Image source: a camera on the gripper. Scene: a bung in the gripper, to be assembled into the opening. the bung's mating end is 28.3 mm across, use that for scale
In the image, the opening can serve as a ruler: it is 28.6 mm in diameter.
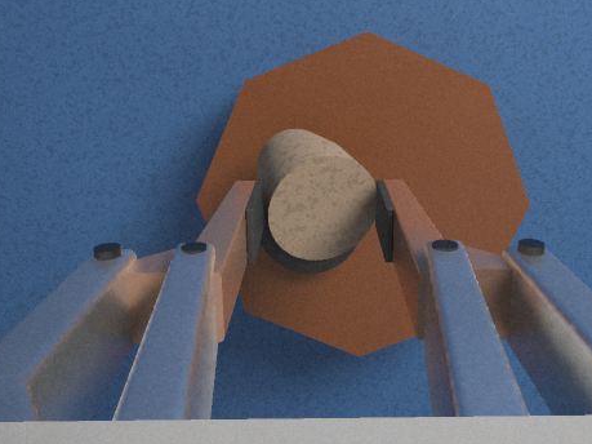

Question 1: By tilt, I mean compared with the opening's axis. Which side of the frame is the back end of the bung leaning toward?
Right
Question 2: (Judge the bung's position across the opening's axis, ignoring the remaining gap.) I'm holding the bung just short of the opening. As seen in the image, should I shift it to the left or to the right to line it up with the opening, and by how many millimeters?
To the right, 4.8 mm
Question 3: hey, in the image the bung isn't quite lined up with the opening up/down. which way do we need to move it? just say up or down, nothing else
down
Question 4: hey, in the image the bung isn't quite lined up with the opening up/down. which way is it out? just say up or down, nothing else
up
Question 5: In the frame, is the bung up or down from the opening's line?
It's up from the line in the frame.
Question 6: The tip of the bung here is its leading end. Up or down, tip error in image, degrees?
Up 12°
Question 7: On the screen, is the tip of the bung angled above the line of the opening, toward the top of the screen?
Yes
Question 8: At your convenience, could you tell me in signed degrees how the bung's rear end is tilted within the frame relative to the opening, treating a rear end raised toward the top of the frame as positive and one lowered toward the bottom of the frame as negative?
-12°
